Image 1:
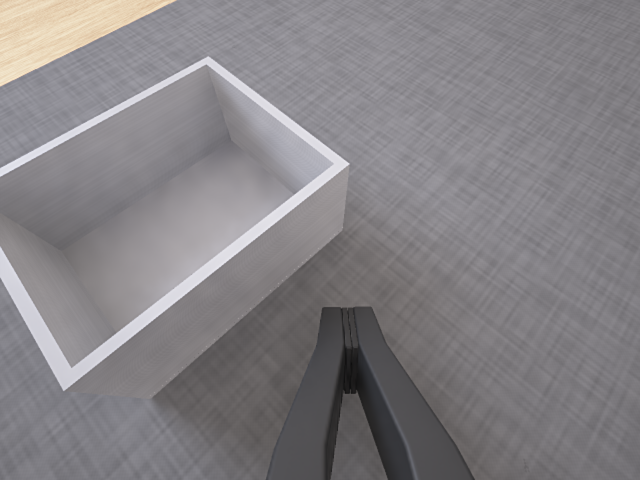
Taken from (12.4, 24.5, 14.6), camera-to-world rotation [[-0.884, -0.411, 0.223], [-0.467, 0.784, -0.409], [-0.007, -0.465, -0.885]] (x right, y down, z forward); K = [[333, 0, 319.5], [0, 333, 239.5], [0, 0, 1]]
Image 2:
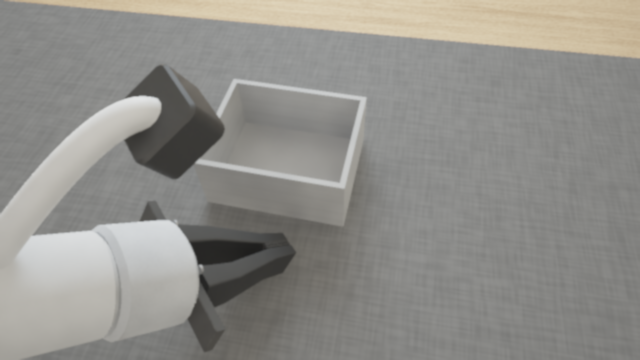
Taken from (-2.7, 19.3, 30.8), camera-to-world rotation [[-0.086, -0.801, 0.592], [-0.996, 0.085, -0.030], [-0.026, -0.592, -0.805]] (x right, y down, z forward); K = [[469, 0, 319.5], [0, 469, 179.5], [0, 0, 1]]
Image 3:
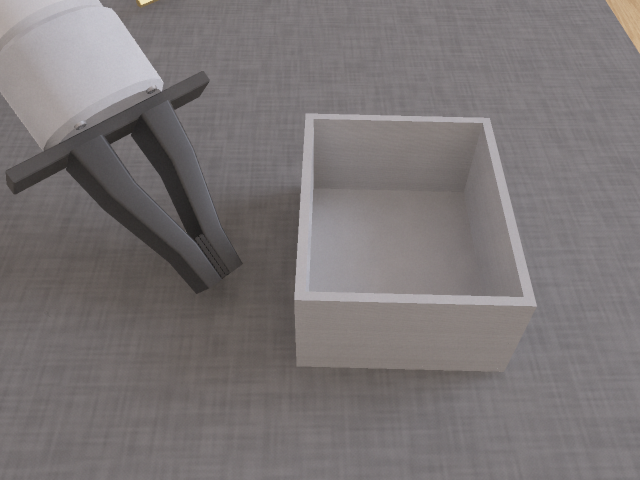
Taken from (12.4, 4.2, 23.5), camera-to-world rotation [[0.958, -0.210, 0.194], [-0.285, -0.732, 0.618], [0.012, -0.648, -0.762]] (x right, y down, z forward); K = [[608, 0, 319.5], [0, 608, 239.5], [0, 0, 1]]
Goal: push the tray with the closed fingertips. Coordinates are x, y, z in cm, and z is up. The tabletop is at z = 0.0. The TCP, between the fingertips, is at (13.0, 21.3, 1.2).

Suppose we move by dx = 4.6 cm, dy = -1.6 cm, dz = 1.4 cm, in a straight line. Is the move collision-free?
No.

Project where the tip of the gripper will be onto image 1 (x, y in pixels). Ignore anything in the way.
(264, 233)
